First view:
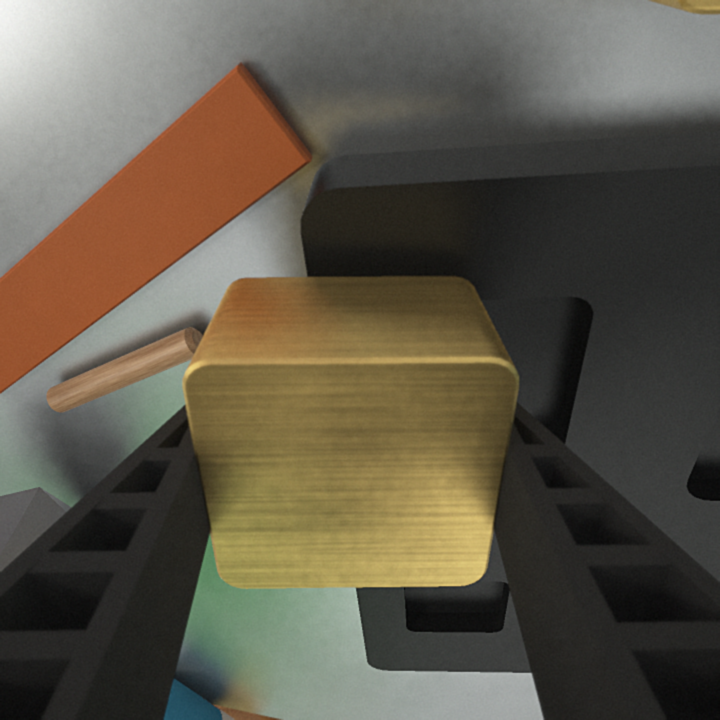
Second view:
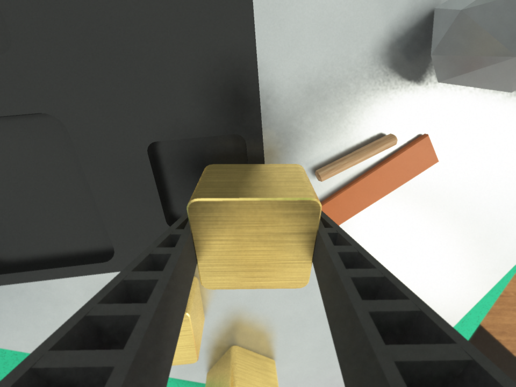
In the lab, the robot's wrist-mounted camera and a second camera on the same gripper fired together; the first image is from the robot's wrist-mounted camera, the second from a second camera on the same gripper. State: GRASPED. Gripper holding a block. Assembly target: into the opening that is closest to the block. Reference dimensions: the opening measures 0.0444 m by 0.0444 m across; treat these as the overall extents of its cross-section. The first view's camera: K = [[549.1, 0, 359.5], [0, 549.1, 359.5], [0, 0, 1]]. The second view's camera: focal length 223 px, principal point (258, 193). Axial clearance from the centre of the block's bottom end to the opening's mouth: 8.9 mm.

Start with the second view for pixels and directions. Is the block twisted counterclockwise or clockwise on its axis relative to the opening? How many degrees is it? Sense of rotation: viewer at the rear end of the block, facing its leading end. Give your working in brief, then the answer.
Across its leading end, its midline runs from (209, 207) to (299, 206)
Matched to the opening, that would run from (209, 210) to (299, 203)
So it's rolled about 4° clockwise
Answer: 4° clockwise

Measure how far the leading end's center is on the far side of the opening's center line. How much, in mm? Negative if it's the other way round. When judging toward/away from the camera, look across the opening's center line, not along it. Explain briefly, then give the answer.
The second view: leading end at (254, 206), opening at (203, 184)
The first view: leading end at (351, 384), opening at (468, 391)
Let g be the gap along the axis, d the offset away from the second view's camera, and s the offset to the right in the second view
s ≈ 24.9 mm
In the second view it looks 0.3 mm out along the axis: 0.36 g + 0.89 d - 0.29 s = 0.3
In the first view it looks -4.5 mm out along the axis: 0.67 g - 0.69 d - 0.28 s = -4.5
Solving: g = 8.7 mm, d = 4.9 mm
Answer: +4.9

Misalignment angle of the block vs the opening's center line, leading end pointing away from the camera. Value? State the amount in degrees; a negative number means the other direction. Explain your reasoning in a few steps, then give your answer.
If it were straight, the block would be seen about 25° from end-on
It's seen about 33° from end-on
Its rear end leans 33 - 25 = 8° farther from the camera, so its leading end points closer to the camera
Answer: -8

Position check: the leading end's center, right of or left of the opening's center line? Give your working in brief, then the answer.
Leading end at (254, 206), opening at (203, 184)
Gap along the axis ≈ 8.9 mm
Pushed straight in, it lands at (253, 199)
Its miss has a component of 50.8 px right
Scale that way ≈ 2.04 px/mm
Offset = 50.8 / 2.04 = 24.9 mm
Answer: right

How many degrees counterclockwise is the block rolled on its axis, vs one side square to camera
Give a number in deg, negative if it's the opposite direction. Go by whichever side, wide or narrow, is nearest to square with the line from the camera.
0

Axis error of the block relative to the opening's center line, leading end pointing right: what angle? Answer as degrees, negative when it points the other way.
+2

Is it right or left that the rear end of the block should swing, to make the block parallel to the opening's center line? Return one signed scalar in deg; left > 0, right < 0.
-2
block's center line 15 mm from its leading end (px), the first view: (351, 433)
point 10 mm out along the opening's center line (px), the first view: (473, 425)
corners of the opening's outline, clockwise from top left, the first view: (353, 305), (598, 295), (561, 460), (369, 463)
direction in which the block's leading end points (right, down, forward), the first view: [-0.02, -0.50, 0.87]
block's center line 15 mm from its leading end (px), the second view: (254, 226)
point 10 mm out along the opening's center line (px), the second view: (200, 192)
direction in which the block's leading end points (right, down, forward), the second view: [-0.02, -0.50, 0.87]
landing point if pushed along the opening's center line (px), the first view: (354, 355)

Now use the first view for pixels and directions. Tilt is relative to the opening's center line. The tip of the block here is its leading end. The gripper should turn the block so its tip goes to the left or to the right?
So the tip goes to the right.

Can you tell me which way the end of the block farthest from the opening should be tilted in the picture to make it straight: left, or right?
Left

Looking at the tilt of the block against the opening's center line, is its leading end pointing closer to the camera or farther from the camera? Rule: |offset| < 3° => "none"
farther

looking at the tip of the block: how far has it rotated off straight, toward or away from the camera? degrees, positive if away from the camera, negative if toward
+8°
